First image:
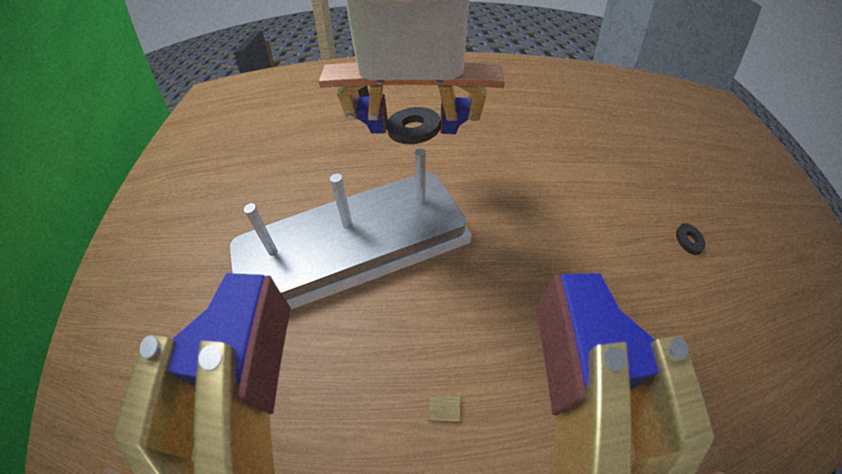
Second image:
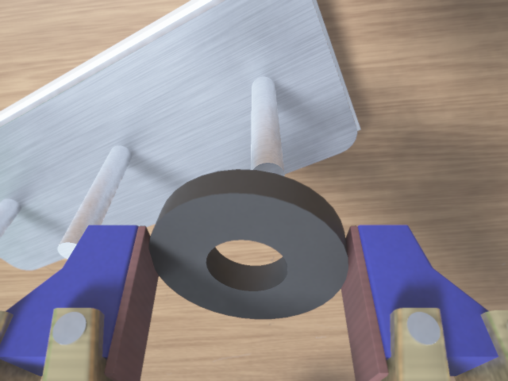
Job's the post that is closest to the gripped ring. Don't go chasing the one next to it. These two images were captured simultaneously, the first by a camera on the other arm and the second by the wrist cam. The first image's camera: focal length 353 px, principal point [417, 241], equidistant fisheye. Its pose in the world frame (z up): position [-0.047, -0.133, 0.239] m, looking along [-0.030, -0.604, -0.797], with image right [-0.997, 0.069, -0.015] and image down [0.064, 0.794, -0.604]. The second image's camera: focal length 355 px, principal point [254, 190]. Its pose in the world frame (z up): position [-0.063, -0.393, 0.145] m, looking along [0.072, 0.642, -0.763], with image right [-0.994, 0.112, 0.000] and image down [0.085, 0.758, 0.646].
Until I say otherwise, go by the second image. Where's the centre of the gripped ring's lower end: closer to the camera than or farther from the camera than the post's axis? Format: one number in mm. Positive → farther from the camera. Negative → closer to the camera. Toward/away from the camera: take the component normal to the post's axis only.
0
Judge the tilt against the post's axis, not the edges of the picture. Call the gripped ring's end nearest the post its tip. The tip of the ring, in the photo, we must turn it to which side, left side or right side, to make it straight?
left
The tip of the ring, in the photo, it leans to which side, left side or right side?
right
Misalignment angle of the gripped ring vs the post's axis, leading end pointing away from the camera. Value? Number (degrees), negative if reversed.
-1
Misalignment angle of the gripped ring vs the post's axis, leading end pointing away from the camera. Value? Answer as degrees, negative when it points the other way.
-1
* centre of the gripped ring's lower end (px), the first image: [414, 128]
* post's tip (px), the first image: [420, 152]
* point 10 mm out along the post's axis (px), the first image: [420, 141]
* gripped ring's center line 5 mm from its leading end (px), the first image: [413, 122]
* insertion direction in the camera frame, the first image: [0.01, 0.60, 0.80]
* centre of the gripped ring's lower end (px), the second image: [250, 241]
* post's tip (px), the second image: [267, 176]
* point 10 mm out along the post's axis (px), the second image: [269, 203]
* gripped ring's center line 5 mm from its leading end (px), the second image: [247, 261]
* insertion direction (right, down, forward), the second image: [0.00, -0.65, 0.76]
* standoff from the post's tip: 21 mm
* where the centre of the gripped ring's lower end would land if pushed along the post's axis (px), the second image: [251, 176]
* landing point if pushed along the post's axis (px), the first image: [414, 152]
